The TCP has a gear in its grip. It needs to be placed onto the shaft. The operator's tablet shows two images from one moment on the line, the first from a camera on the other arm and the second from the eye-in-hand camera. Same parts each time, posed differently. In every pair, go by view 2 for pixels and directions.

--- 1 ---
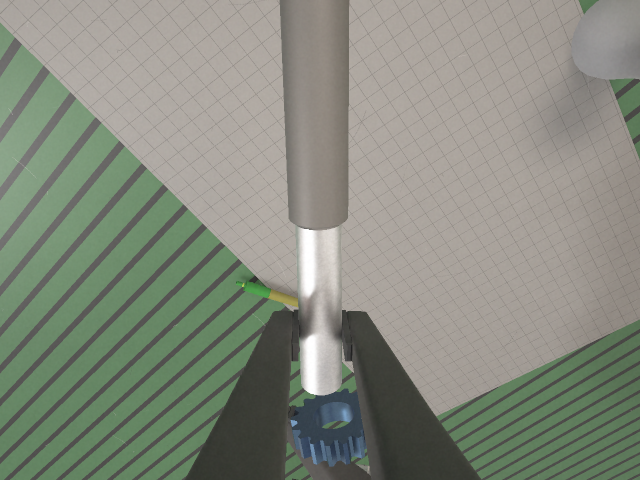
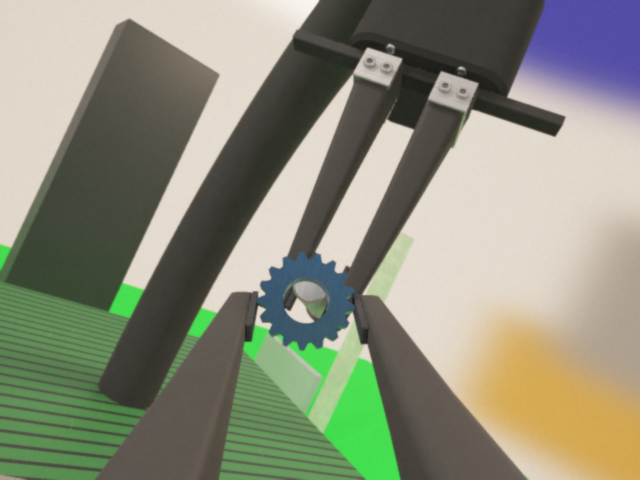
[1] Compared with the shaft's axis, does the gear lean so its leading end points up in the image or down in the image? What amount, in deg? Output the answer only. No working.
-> 0 degrees
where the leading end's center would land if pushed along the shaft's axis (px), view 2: [311, 310]

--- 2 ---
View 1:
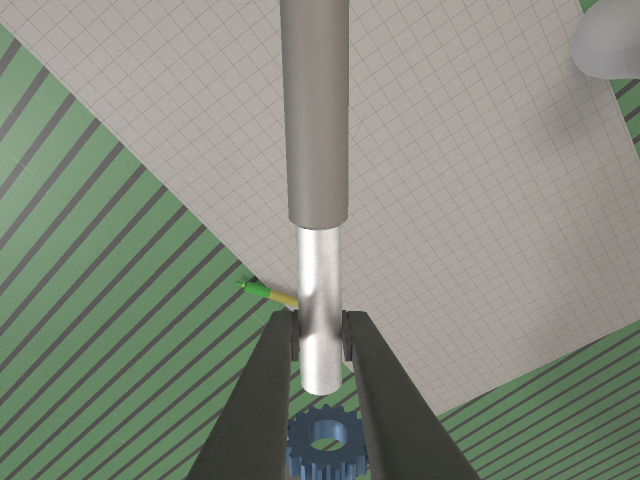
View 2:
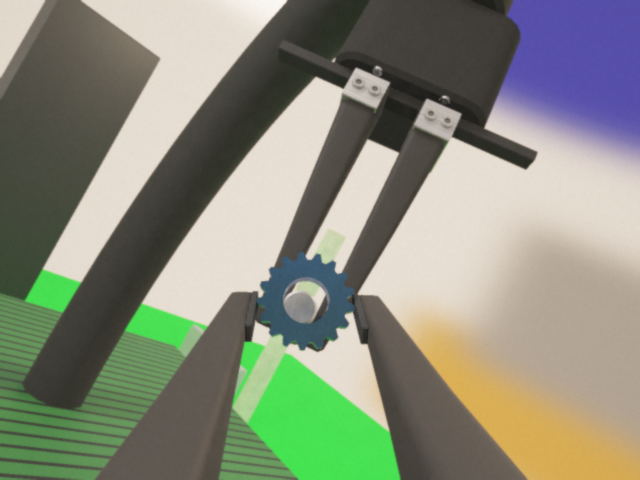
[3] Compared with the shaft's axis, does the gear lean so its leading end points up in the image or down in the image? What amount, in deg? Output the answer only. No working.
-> 0 degrees
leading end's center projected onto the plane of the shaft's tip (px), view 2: [303, 309]

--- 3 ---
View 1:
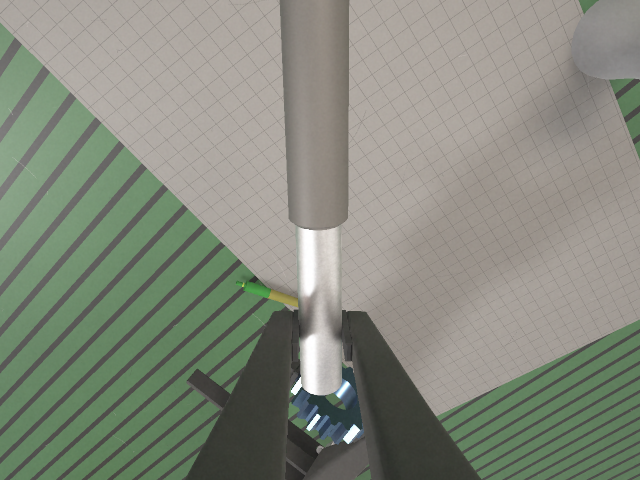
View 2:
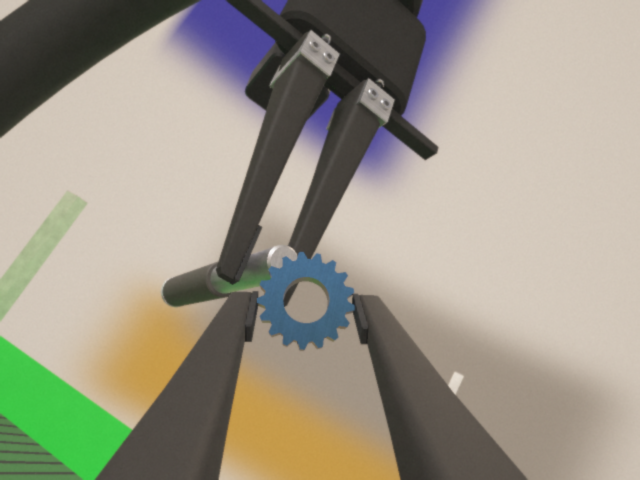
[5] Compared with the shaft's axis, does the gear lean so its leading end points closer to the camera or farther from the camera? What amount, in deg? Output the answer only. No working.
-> farther, 28 degrees
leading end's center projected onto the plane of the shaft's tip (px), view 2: [283, 306]

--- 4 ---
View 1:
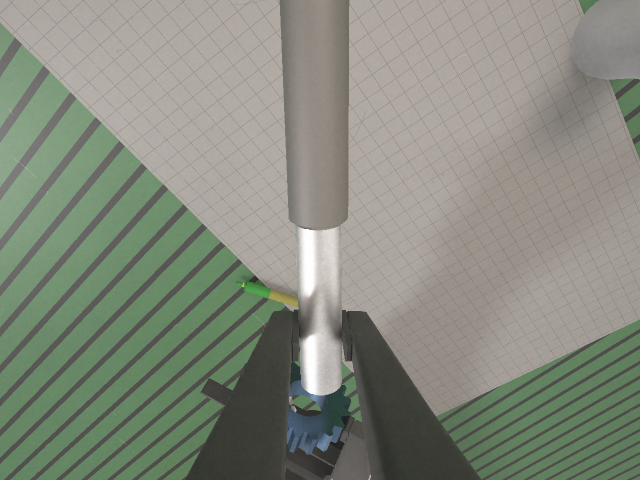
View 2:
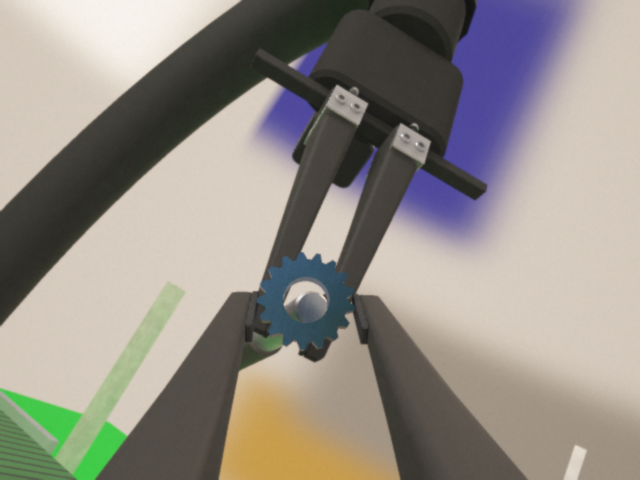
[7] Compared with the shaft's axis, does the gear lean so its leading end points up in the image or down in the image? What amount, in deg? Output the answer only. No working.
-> up, 6 degrees
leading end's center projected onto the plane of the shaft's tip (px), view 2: [298, 307]
